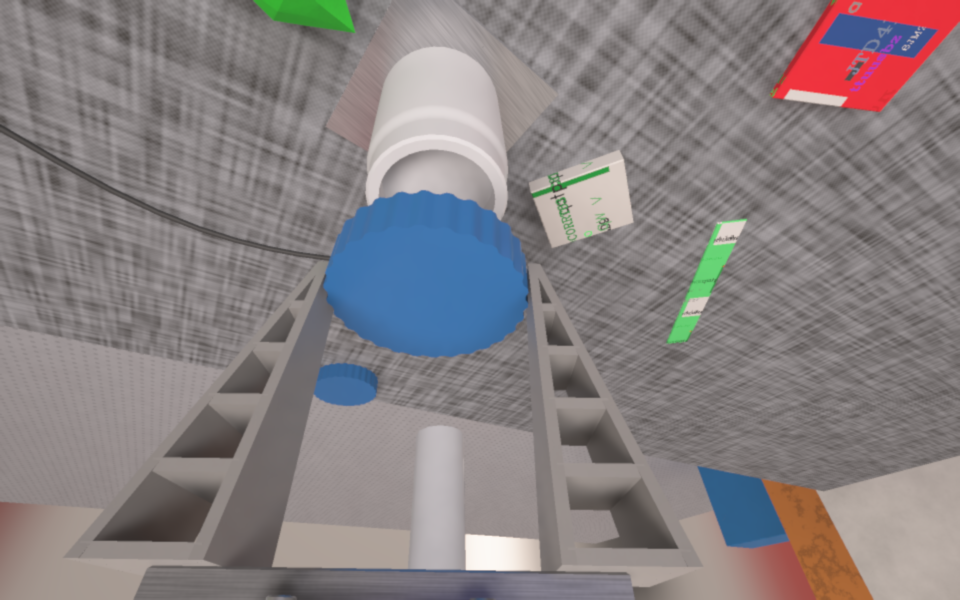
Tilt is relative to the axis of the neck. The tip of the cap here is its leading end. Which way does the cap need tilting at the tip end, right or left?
Left
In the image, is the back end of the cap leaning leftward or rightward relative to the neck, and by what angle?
Leftward, 3°
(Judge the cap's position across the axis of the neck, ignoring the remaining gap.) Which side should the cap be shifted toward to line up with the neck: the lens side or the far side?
the far side
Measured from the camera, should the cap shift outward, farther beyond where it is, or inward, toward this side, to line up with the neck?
Outward
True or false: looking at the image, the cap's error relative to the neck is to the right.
False
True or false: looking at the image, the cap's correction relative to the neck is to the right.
True
